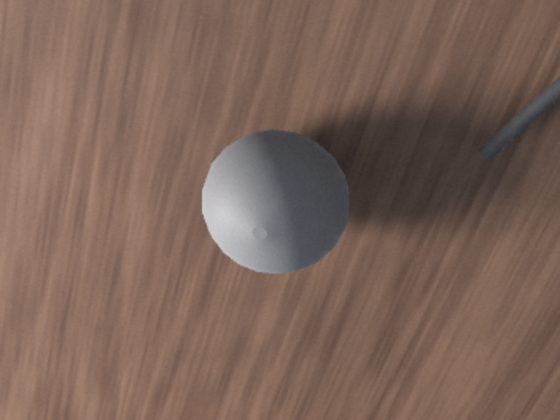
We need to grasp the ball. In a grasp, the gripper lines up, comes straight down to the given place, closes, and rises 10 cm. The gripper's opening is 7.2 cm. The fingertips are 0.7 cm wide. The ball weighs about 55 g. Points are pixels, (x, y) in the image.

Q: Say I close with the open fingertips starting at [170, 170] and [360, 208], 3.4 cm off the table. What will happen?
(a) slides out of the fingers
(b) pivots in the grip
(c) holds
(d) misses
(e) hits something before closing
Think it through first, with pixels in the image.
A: Way in: clear.
The fingers overlap it by 2.2 cm from their tips.
Width at the pads: 5.3 cm
Once gripped, the pads press on it about 15° from head-on.
Weight: about 55 g
Center of mass: [277, 202], 0.7 cm horizontally from the middle of where it's gripped
The pads can hold that.
Answer: c
